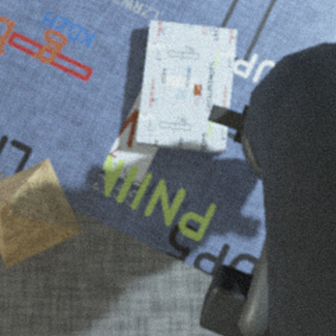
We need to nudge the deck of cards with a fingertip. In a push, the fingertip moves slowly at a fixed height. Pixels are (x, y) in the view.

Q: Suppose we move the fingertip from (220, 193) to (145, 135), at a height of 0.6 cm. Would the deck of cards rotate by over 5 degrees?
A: Yes
